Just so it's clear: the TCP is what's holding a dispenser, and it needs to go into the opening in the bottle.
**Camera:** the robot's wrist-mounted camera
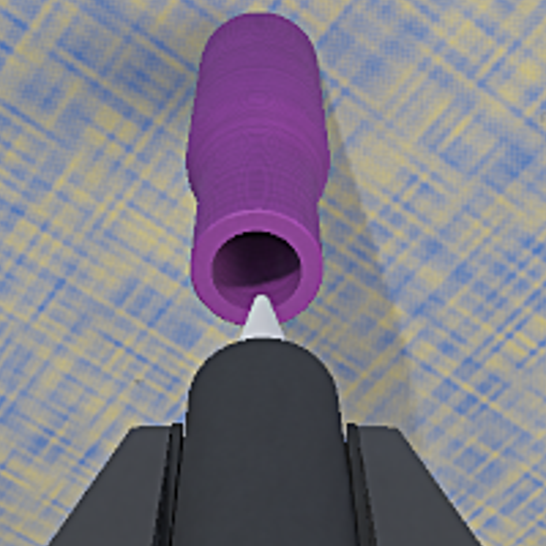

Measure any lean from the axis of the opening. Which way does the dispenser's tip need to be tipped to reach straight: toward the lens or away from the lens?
Toward the lens, by 5°.
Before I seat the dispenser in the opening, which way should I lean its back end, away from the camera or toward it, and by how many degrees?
Away from the camera, by 5 degrees.
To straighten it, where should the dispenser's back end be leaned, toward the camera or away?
It should be leaned away from the camera.
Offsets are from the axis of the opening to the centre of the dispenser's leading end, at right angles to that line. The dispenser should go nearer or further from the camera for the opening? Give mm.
Further, 11 mm.
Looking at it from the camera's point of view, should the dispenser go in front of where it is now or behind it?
behind
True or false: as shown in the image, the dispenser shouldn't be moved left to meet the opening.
False
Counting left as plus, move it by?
1 mm
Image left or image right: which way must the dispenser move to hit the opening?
Image left
